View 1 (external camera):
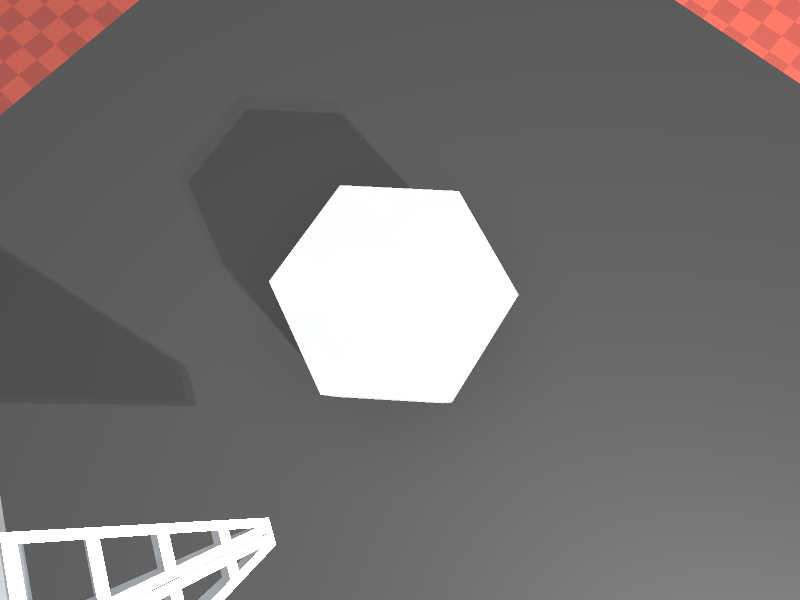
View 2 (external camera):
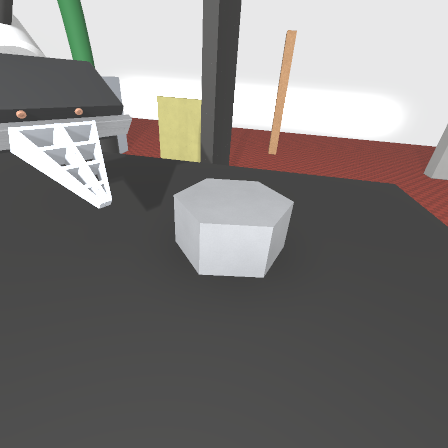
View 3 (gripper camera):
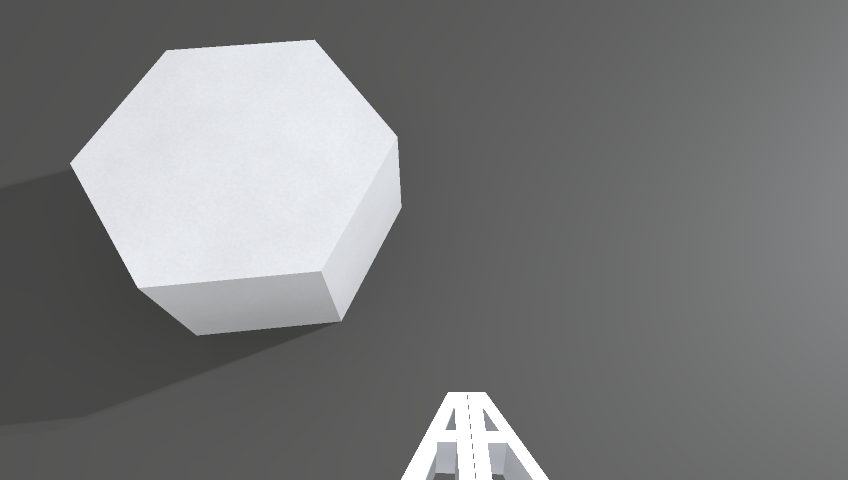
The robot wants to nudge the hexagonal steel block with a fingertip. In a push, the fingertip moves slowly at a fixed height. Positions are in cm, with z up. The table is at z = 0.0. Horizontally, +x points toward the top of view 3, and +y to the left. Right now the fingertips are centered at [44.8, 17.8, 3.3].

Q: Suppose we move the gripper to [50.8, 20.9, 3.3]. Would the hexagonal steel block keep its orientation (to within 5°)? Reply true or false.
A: false

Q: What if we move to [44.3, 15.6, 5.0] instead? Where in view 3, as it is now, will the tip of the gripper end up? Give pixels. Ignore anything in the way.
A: [589, 416]

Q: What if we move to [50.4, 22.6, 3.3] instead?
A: [279, 183]

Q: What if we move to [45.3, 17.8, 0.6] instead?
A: [459, 402]

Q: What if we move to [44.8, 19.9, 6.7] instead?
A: [357, 366]

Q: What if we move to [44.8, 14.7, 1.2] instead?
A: [583, 417]

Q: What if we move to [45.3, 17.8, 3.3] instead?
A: [465, 377]
